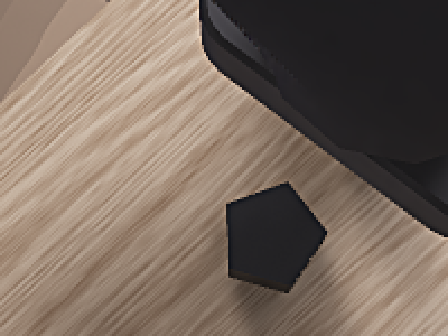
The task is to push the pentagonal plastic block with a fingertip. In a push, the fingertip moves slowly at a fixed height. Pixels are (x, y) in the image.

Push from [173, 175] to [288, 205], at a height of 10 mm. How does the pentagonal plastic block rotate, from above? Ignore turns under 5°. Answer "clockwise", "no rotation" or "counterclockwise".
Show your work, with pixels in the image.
In the image, it goes mostly right.
The center of mass is at [271, 239].
The push's line passes above the center of mass.
Pushing right, above the center of mass, turns it clockwise.
Answer: clockwise
